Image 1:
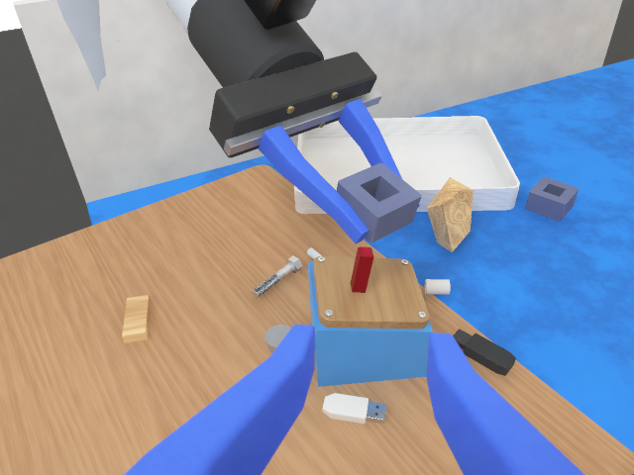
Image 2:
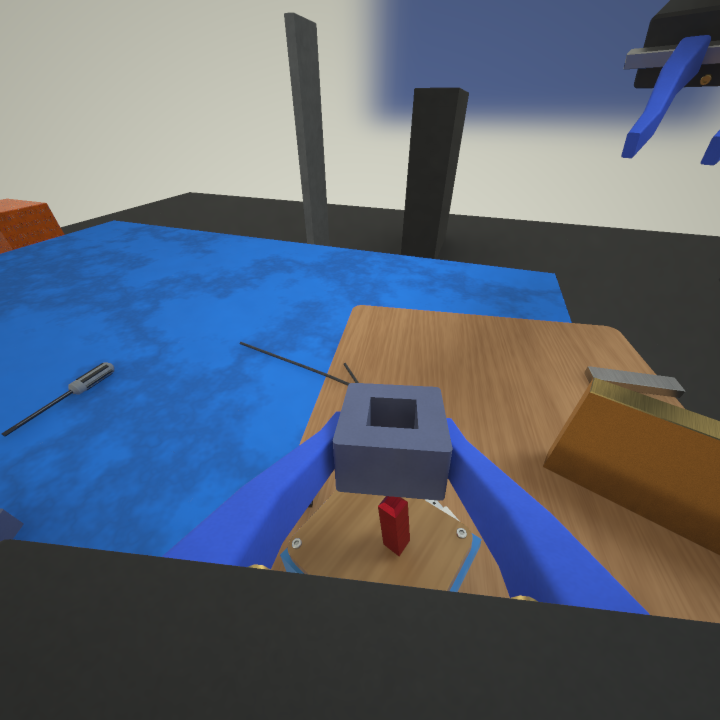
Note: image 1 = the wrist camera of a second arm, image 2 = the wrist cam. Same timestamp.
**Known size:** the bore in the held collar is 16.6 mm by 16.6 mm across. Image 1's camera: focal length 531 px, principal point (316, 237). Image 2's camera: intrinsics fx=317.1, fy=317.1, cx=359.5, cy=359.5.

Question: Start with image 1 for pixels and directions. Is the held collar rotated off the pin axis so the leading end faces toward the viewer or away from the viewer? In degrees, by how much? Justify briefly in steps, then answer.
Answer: Leading end at (373, 214)
20 mm back along its center line: (379, 189)
If it were straight, that would be at (379, 186)
The difference has a component of 2.5 px toward the viewer
At about 0.9 px/mm, that's 2.5 / 0.9 = 2.8 mm
Its rear end leans asin(2.8 / 20) = 8° that way, so its leading end points away from the viewer
Answer: Away, 8°
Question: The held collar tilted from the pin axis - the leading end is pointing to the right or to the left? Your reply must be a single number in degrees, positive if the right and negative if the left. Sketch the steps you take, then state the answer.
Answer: Leading end at (373, 214)
20 mm back along its center line: (379, 189)
If it were straight, that would be at (379, 186)
The difference has a component of 1.0 px to the right
At about 1.75 px/mm, that's 1.0 / 1.75 = 0.6 mm
Its rear end leans asin(0.6 / 20) = 2° that way, so its leading end points to the left
Answer: -2
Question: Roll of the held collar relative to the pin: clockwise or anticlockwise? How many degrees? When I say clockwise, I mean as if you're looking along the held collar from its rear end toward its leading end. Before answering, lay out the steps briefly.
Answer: Across its leading end, its midline runs from (354, 197) to (393, 232)
Matched to the pin, that would run from (369, 194) to (377, 235)
So it's rolled about 34° anticlockwise
Answer: Anticlockwise, 34°
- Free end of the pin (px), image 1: (366, 249)
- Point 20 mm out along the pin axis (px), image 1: (372, 224)
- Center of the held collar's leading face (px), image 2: (390, 457)
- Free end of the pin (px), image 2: (392, 501)
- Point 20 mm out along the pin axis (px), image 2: (389, 470)
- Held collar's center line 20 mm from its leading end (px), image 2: (392, 413)
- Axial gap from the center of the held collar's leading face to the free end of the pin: 27.7 mm
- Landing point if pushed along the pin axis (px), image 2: (395, 501)
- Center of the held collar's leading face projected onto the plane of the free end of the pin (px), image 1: (365, 250)
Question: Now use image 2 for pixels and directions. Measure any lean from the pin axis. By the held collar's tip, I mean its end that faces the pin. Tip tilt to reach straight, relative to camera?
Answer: 6° away from the camera.
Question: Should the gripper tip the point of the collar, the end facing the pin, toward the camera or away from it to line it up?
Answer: Away from it
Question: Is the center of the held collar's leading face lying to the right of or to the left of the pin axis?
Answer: Right
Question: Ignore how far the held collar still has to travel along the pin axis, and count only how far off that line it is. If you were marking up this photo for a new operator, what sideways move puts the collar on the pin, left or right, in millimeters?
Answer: Left, 1.0 mm
